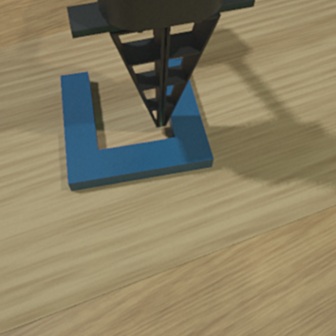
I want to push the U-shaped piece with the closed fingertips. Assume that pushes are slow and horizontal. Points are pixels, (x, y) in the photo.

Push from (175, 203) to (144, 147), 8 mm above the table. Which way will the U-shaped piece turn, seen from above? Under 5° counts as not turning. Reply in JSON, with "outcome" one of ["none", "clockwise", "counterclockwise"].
{"outcome": "none"}
